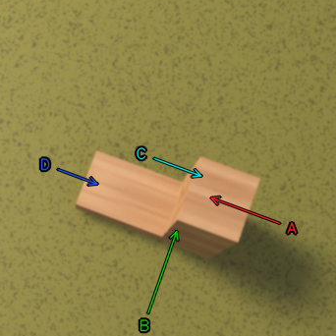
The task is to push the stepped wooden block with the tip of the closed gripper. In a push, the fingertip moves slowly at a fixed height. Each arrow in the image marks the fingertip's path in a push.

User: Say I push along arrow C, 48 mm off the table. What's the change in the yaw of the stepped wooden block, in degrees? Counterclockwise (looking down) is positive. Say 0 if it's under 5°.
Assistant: -13
